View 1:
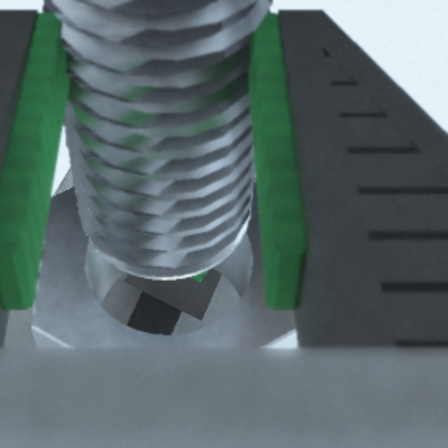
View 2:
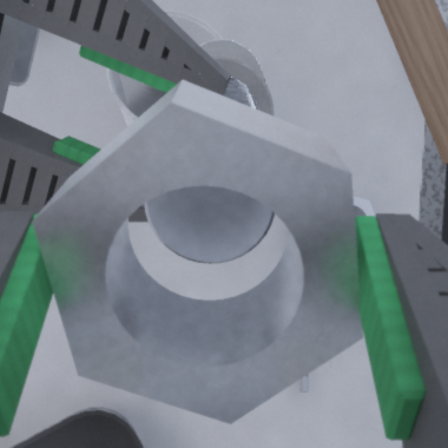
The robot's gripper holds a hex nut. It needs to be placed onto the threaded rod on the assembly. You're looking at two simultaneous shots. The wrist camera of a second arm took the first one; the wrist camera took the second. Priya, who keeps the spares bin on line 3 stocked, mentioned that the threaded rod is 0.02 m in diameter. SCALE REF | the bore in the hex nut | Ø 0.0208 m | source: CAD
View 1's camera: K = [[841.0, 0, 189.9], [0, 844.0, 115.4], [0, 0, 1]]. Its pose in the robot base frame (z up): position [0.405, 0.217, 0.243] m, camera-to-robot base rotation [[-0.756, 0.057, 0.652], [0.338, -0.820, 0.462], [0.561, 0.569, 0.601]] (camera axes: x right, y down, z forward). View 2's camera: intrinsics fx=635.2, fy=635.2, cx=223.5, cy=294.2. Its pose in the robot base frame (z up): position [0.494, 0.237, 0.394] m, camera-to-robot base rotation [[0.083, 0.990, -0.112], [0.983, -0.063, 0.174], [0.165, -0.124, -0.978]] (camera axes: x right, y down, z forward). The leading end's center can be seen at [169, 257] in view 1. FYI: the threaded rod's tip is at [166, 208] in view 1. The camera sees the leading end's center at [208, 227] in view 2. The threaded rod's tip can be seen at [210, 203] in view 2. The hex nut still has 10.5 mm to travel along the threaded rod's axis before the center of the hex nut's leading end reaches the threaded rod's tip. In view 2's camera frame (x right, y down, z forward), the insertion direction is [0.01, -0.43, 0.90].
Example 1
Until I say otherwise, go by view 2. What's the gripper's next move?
It's lined up and straight, so push it straight on.
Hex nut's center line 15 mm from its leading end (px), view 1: [171, 315]
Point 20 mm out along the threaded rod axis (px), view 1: [169, 296]
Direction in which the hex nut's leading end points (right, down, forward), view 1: [0.00, -0.66, -0.76]
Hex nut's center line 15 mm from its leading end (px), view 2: [205, 274]
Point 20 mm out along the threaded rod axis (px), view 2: [205, 256]
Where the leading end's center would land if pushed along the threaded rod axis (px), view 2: [210, 203]
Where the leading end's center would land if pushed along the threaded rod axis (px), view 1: [167, 207]
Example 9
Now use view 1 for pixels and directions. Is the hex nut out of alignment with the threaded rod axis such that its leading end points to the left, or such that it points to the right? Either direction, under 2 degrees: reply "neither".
neither
